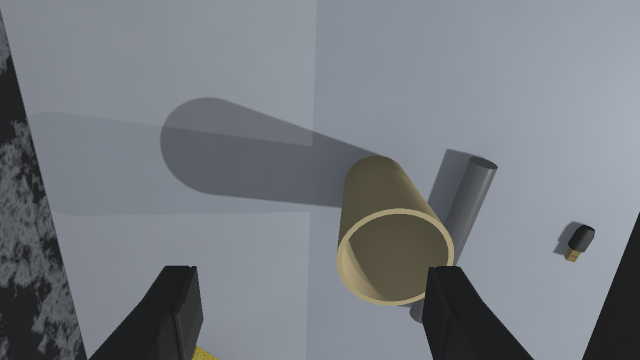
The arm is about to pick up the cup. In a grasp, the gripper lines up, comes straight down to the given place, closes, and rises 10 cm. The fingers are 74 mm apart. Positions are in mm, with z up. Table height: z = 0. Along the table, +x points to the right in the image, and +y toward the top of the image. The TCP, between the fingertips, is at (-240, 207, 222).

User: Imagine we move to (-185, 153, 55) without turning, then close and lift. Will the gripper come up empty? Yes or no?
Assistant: Yes
